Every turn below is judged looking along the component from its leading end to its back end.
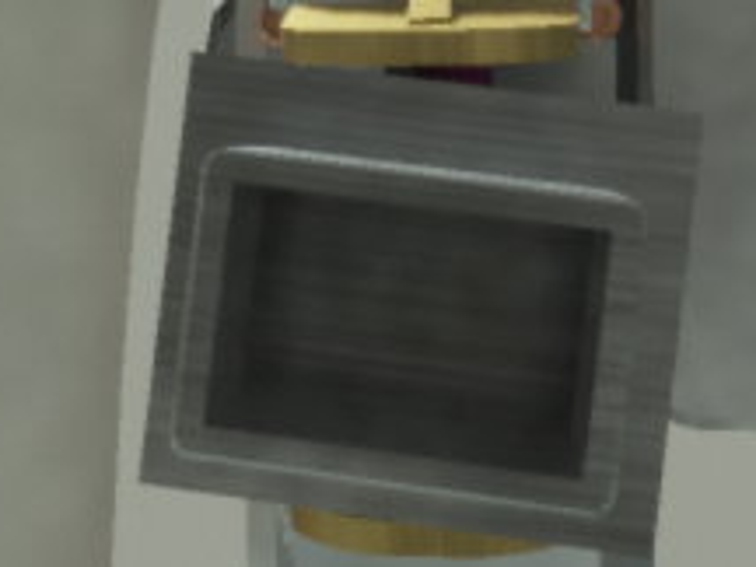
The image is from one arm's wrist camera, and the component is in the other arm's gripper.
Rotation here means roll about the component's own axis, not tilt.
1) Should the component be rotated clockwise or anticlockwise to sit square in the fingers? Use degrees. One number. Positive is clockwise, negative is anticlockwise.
-8
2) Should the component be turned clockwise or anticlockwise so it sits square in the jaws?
anticlockwise
